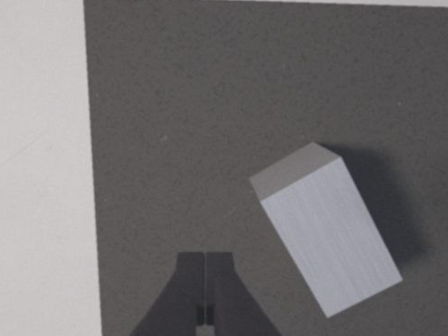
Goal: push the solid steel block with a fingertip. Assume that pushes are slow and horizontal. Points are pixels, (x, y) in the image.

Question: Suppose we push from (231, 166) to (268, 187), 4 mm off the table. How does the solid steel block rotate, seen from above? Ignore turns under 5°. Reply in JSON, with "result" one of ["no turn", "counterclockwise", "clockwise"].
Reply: {"result": "no turn"}
